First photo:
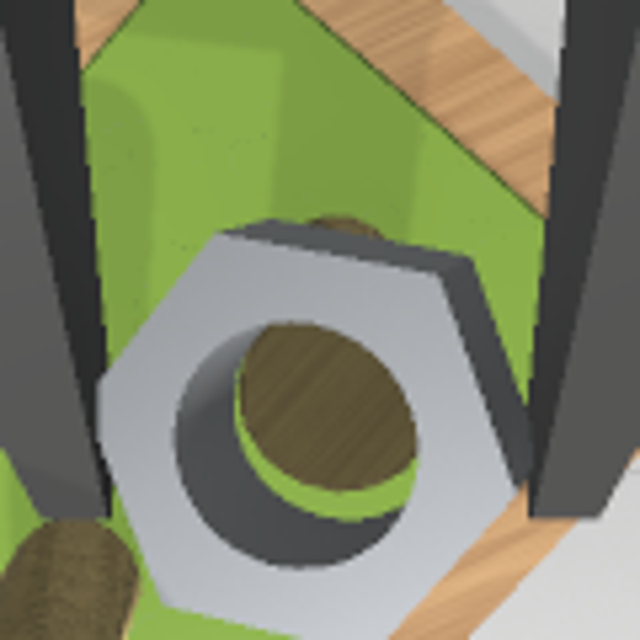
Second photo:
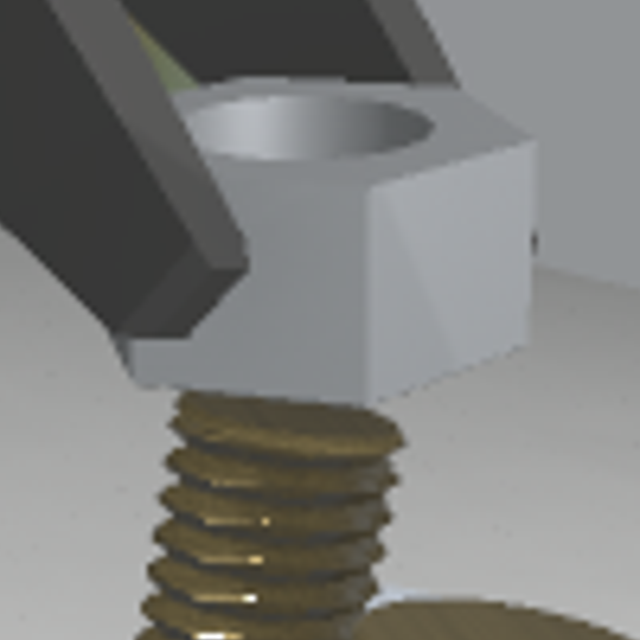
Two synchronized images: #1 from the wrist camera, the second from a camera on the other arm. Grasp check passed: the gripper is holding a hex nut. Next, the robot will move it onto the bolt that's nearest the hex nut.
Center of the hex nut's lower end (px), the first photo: (342, 409)
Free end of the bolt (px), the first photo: (340, 394)
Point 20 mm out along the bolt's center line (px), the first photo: (343, 442)
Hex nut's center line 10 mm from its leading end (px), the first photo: (315, 430)
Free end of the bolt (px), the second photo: (290, 410)
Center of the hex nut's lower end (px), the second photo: (303, 328)
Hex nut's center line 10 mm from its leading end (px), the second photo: (303, 211)
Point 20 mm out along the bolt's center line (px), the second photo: (329, 171)
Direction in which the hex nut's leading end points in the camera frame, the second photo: [0.01, 0.93, 0.36]
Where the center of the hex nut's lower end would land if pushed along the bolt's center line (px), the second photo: (290, 410)
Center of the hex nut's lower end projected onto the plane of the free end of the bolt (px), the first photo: (341, 393)
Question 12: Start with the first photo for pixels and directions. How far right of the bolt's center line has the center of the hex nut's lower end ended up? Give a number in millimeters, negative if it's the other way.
0.1
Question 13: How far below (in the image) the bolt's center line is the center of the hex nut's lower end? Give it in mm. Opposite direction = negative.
-0.1
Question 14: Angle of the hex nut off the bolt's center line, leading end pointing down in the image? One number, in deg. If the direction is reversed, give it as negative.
1.3
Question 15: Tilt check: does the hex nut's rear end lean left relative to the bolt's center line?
Yes
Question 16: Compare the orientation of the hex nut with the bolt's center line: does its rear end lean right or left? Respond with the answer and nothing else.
Left
